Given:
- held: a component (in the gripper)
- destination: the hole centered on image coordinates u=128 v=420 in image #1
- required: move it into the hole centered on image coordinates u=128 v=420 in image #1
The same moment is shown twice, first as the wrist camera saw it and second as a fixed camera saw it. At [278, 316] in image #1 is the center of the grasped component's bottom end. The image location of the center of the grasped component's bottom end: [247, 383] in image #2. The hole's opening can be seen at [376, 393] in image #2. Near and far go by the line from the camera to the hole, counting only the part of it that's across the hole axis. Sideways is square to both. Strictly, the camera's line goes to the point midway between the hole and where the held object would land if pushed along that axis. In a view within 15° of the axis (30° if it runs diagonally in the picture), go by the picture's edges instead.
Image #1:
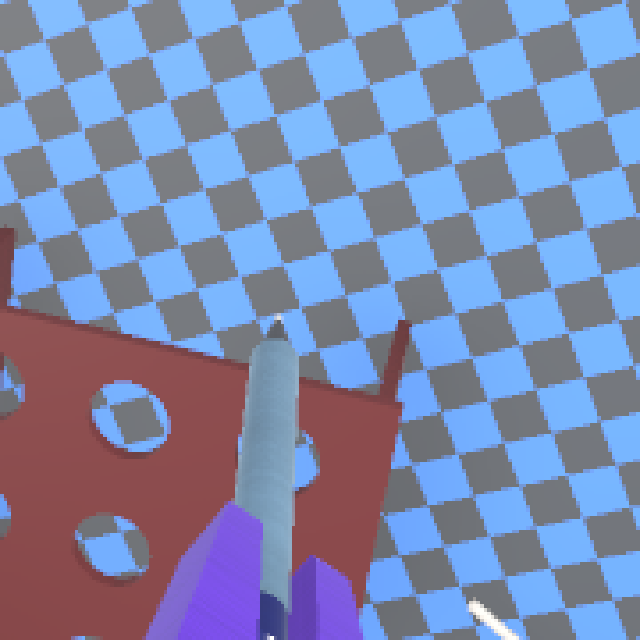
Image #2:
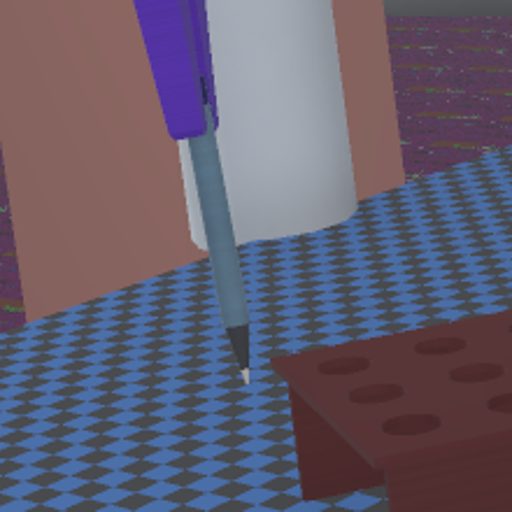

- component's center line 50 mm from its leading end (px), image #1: [265, 480]
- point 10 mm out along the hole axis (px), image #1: [109, 449]
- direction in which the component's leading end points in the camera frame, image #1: [0.04, -0.28, 0.96]
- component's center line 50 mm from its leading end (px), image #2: [213, 202]
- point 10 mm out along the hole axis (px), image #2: [371, 357]
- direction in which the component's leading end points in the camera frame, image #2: [0.18, 0.98, -0.06]
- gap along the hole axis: 1.7 mm
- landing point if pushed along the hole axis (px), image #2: [248, 389]
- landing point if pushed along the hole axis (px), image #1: [280, 311]

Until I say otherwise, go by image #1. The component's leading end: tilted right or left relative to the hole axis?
left

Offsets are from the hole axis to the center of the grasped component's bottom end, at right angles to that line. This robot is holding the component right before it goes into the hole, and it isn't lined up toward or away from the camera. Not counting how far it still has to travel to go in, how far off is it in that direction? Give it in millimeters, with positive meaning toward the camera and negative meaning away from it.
+35.2 mm
